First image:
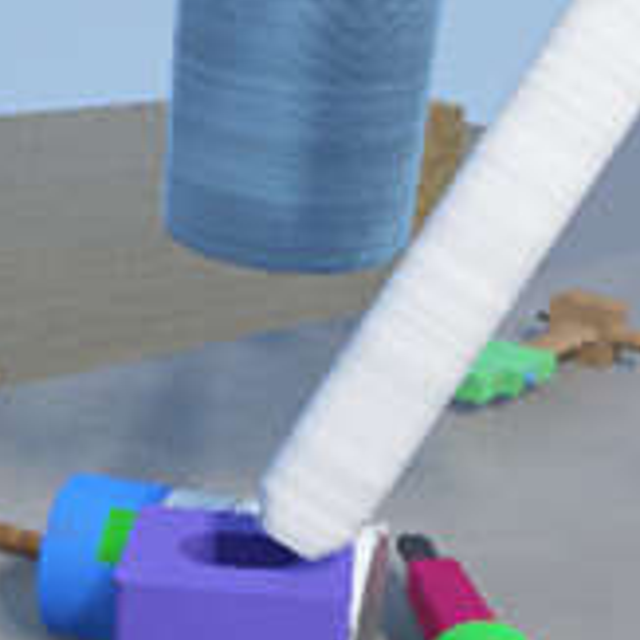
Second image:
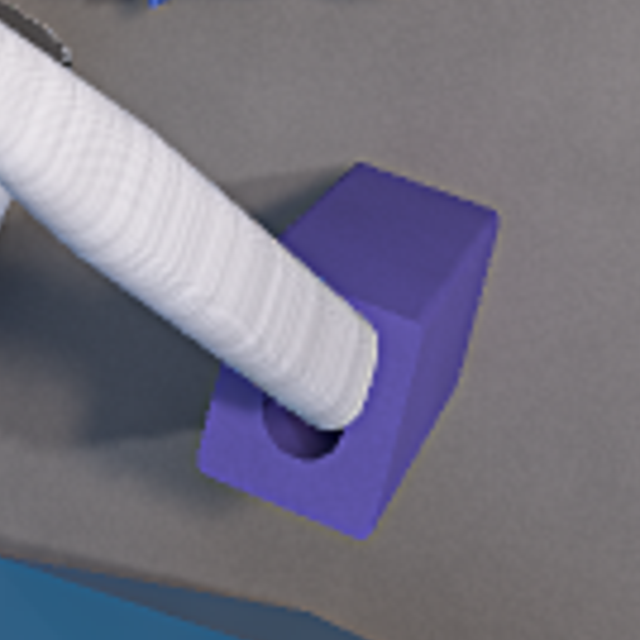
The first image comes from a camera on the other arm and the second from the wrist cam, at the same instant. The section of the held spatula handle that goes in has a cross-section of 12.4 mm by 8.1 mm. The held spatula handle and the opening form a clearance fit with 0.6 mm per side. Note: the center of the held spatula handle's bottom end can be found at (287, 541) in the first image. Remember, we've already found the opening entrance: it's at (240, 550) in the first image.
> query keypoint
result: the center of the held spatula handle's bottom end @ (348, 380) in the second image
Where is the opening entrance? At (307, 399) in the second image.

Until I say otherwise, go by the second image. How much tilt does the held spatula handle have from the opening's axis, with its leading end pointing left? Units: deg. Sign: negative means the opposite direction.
-8
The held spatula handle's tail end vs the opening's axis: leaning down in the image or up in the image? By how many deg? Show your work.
Leading end at (348, 380)
50 mm back along its center line: (164, 231)
If it were straight, that would be at (206, 572)
The difference has a component of 301.9 px up in the image
At about 11.53 px/mm, that's 301.9 / 11.53 = 26.2 mm
Its tail end leans asin(26.2 / 50) = 32° that way, so its leading end points down in the image
Final answer: Up, 32°
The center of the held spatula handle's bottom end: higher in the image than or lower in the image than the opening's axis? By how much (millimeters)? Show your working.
Leading end at (348, 380), opening at (307, 399)
Gap along the axis ≈ 3.5 mm
Pushed straight in, it lands at (356, 369)
Its miss has a component of 35.4 px up in the image
Scale that way ≈ 9.17 px/mm
Offset = 35.4 / 9.17 = 3.9 mm
Final answer: Higher, 3.9 mm
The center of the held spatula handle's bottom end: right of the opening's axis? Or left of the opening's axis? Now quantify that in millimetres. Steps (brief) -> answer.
Leading end at (348, 380), opening at (307, 399)
Gap along the axis ≈ 3.5 mm
Pushed straight in, it lands at (356, 369)
Its miss has a component of 49.4 px right
Scale that way ≈ 8.85 px/mm
Offset = 49.4 / 8.85 = 5.6 mm
Final answer: Right, 5.6 mm
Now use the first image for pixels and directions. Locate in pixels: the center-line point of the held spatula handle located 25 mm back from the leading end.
(416, 343)
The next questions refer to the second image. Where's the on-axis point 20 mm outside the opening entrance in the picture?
(256, 465)
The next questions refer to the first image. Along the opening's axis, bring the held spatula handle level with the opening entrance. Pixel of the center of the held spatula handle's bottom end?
(284, 571)
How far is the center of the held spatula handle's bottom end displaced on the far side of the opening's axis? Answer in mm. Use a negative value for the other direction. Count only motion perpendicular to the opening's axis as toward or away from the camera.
-4.6
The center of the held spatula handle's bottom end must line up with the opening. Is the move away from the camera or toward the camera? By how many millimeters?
Away, 4.6 mm
